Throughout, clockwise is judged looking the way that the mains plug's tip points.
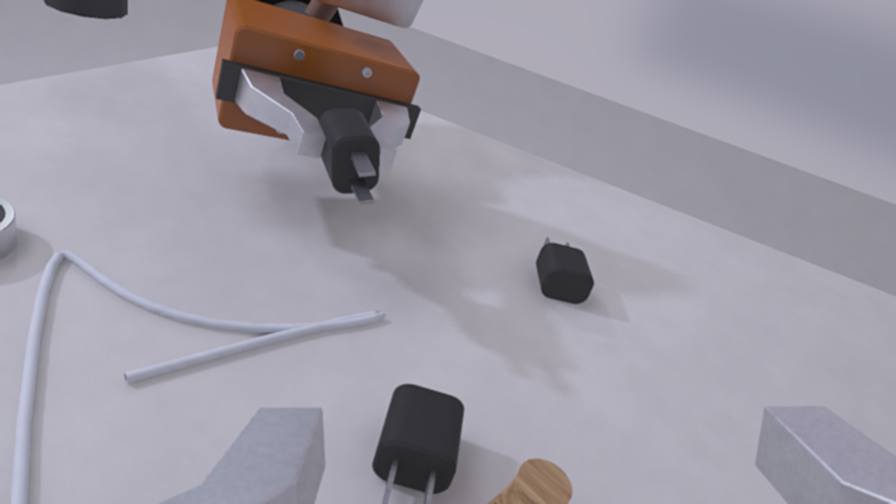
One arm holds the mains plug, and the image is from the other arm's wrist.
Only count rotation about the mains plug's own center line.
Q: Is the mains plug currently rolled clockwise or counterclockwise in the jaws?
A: clockwise
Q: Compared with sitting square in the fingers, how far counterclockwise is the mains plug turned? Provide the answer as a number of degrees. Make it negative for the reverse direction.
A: -16
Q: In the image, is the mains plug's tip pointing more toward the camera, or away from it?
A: toward
